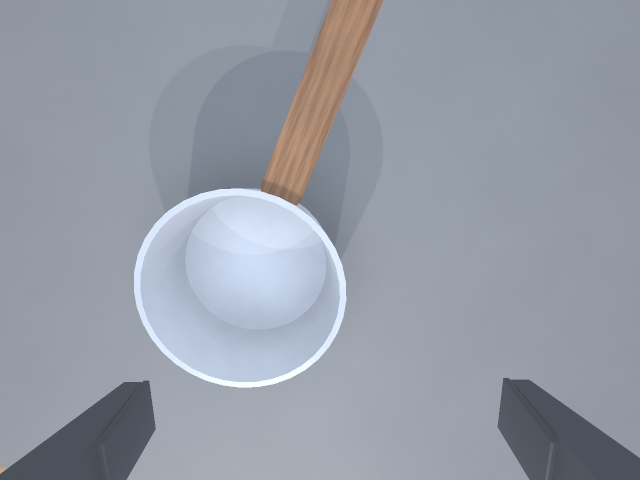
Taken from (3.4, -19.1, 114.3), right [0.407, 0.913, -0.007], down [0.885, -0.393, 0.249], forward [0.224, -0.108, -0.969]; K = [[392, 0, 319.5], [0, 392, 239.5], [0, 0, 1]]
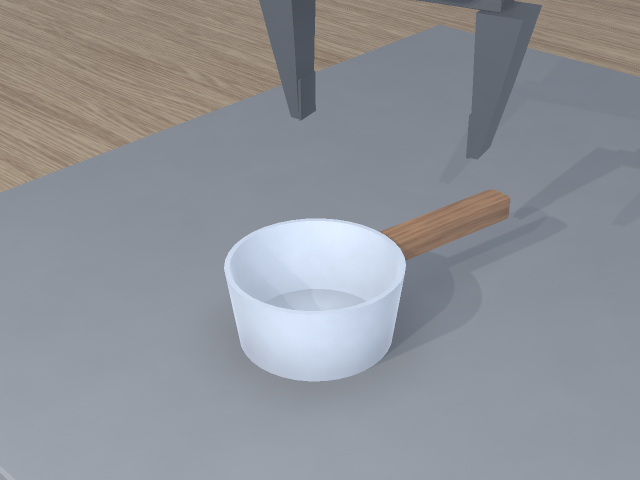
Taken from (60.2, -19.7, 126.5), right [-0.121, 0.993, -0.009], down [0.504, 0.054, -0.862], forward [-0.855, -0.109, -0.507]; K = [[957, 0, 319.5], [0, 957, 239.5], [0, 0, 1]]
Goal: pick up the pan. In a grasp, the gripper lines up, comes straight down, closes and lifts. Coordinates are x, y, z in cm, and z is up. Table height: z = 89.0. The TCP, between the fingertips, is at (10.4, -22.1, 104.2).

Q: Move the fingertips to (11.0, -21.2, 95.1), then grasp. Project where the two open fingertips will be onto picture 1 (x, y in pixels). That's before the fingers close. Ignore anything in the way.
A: (247, 293) and (445, 291)

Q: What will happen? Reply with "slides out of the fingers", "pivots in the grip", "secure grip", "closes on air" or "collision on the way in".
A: closes on air

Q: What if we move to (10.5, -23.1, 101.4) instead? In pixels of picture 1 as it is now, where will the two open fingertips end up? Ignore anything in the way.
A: (164, 365) and (443, 363)

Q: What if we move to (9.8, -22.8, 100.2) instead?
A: (173, 331) and (434, 329)

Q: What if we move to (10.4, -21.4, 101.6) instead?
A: (202, 349) and (488, 346)

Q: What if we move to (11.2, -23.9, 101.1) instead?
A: (156, 383) and (424, 381)

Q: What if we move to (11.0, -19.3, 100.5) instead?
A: (265, 327) and (533, 325)

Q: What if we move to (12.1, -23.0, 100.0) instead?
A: (198, 377) and (447, 375)
